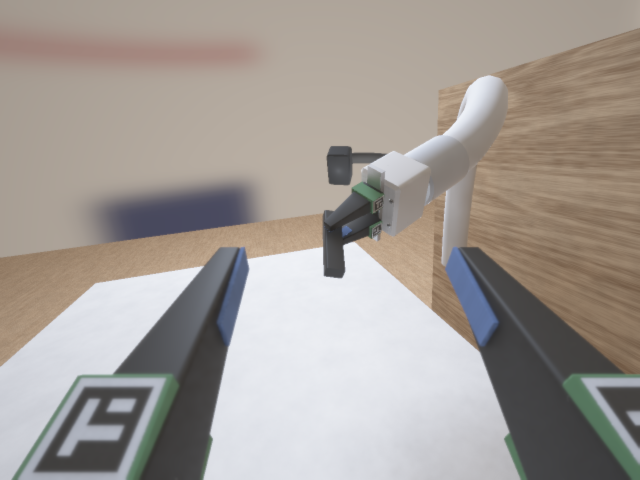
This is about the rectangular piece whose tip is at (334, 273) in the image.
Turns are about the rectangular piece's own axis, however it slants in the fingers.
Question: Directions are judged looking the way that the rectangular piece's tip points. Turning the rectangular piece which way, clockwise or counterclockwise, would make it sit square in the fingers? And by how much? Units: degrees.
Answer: Clockwise, 18 deg
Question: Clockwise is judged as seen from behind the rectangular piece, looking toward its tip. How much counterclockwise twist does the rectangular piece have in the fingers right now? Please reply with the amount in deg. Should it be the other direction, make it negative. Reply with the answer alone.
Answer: 18
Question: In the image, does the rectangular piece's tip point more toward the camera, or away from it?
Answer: Toward
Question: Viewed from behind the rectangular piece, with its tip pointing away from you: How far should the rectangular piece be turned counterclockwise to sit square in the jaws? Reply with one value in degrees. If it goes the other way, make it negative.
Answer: -18
